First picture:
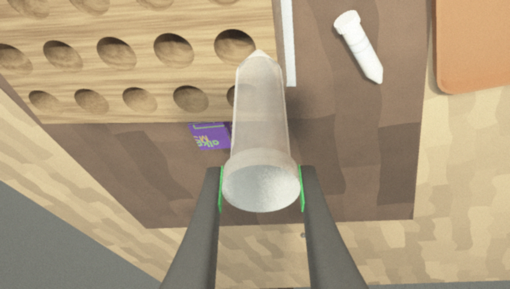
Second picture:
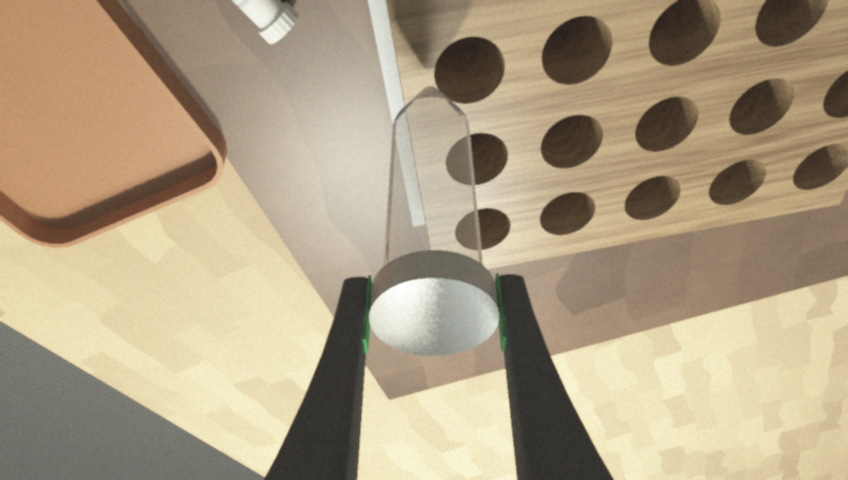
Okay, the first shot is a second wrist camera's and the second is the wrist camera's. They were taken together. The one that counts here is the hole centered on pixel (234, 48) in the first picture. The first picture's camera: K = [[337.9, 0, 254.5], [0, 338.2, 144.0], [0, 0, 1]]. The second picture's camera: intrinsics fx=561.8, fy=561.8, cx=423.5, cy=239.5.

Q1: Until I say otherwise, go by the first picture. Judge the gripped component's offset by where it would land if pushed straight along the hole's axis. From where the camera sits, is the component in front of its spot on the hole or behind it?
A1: in front
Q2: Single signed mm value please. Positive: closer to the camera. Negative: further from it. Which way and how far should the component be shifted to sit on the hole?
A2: -6.4
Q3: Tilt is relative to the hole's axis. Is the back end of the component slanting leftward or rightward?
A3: It slants rightward.
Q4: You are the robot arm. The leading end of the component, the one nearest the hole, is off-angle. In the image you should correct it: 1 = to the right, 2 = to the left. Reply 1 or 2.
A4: 1
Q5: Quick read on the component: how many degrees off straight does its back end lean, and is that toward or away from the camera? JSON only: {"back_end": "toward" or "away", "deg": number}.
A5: {"back_end": "toward", "deg": 4.2}
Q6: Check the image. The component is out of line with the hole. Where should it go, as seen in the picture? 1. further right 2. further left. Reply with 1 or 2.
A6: 2
